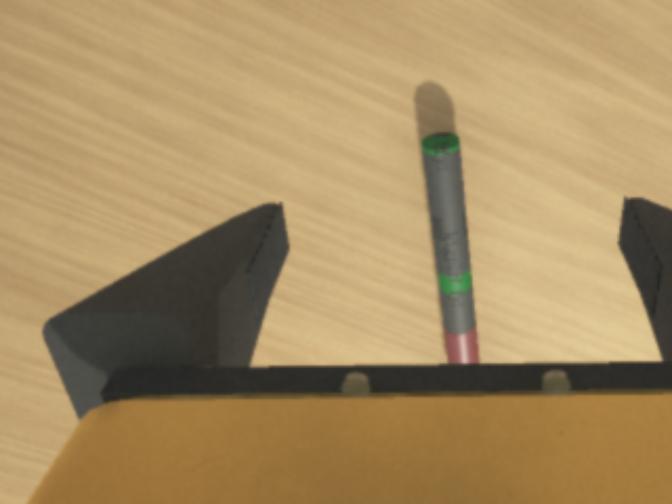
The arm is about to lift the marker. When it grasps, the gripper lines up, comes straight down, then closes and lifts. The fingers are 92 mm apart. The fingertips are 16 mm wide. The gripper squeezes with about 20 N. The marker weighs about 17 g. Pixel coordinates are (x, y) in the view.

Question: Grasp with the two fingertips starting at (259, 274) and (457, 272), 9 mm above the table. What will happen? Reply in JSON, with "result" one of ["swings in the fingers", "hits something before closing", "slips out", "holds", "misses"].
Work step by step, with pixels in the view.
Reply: Way in: a finger hits the marker at (458, 295).
Answer: {"result": "hits something before closing"}
